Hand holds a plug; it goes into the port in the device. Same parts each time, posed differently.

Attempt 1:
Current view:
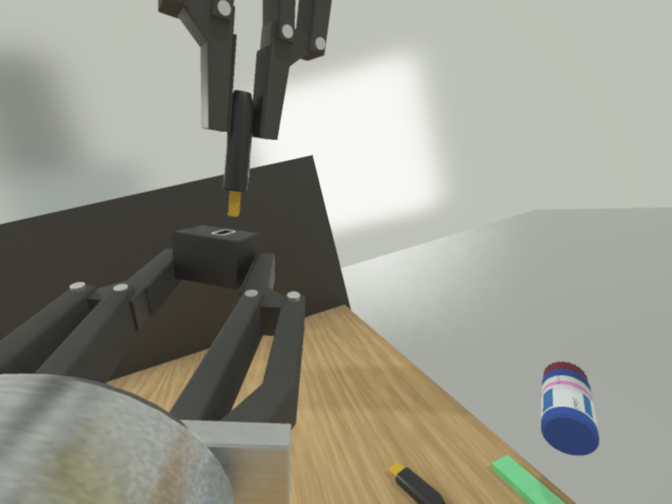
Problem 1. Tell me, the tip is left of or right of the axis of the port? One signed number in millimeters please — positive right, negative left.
4.1
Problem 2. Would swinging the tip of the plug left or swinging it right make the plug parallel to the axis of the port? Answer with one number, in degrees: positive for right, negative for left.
2.4
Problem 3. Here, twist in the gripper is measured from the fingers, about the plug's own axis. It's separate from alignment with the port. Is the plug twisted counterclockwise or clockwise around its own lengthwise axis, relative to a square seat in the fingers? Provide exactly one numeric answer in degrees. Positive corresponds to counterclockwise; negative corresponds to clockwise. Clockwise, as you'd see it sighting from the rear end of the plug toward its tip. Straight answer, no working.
-22.5
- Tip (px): (233, 214)
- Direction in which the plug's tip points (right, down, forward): [-0.14, 0.96, 0.25]

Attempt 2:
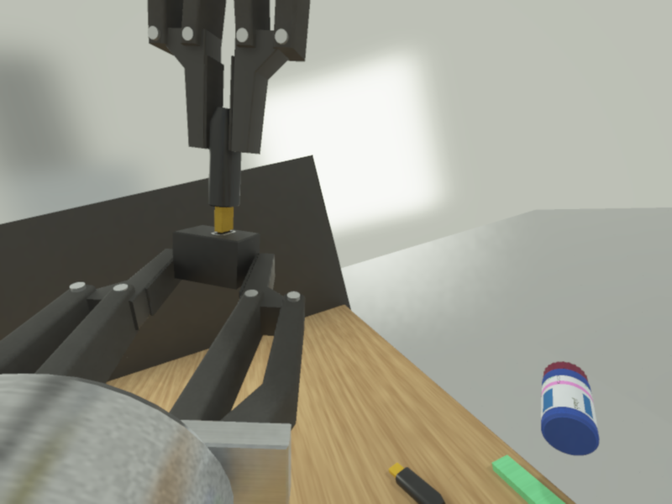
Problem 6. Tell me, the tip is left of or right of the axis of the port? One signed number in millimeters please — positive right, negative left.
0.0
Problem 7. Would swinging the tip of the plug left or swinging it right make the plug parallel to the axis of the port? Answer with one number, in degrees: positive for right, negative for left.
0.0
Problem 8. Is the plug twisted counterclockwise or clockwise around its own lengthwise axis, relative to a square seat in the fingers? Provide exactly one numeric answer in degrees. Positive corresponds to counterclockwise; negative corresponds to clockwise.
0.0
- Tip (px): (223, 230)
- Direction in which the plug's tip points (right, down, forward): [-0.10, 0.97, 0.24]

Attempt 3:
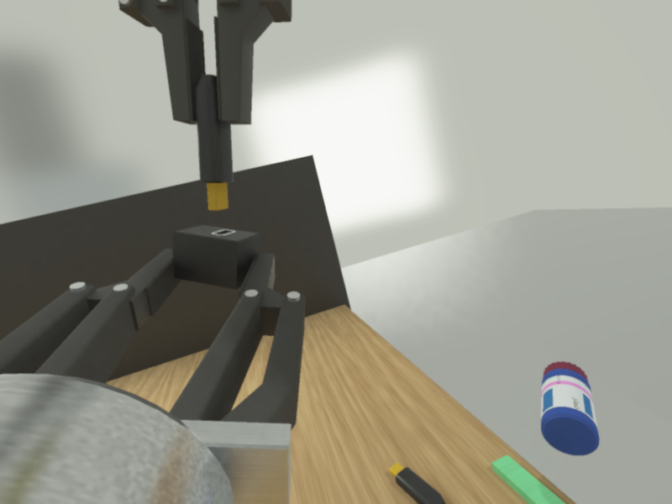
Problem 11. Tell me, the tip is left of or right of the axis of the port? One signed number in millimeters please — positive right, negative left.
-2.4
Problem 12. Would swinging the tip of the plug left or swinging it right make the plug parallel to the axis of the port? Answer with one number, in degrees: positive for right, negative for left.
-4.1
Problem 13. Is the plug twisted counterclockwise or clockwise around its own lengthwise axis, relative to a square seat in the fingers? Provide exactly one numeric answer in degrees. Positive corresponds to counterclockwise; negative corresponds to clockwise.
-4.1
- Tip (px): (218, 209)
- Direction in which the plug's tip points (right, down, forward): [-0.02, 0.97, 0.23]
